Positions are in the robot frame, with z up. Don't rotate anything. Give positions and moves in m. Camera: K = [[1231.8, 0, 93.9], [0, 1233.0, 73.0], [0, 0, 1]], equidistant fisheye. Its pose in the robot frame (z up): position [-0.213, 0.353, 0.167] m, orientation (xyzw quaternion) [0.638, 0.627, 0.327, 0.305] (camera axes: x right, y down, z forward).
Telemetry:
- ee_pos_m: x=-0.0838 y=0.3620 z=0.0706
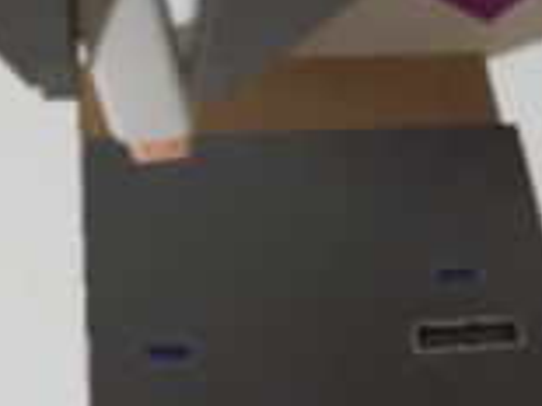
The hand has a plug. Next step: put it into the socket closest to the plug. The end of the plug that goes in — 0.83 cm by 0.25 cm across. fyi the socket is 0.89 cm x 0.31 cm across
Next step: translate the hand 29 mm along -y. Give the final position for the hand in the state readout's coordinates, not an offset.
x=-0.0838 y=0.3330 z=0.0706
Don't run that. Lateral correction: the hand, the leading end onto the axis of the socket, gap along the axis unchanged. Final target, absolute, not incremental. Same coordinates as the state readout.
x=-0.0838 y=0.3658 z=0.0735
